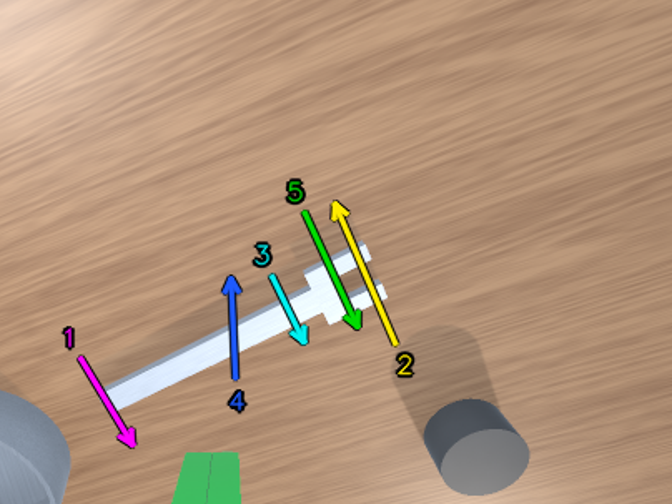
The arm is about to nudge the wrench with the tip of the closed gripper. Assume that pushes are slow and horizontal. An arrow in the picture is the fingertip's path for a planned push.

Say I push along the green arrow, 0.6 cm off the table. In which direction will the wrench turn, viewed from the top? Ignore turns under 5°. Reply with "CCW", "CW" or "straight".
CW
